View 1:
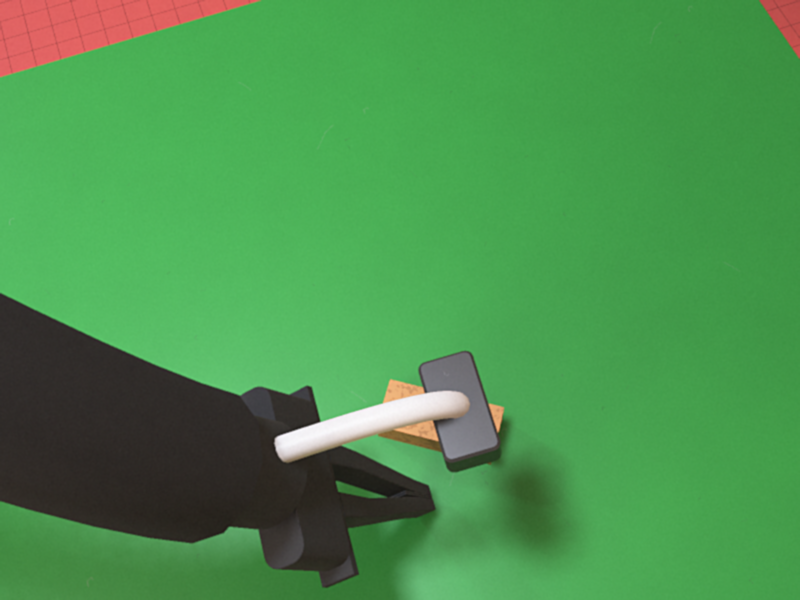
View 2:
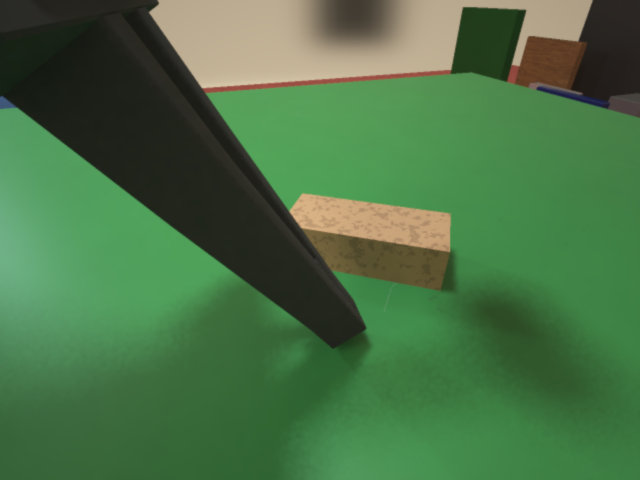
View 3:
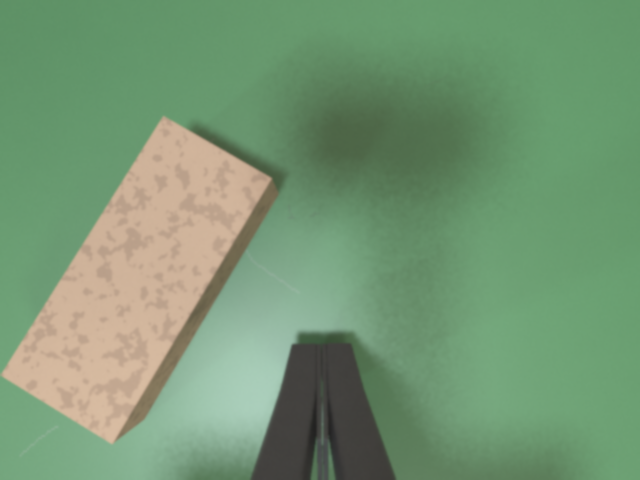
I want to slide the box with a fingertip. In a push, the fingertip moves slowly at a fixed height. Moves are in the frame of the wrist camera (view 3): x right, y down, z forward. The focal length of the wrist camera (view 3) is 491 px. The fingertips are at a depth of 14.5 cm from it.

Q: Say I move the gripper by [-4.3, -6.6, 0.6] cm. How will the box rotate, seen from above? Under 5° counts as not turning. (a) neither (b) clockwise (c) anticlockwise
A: c
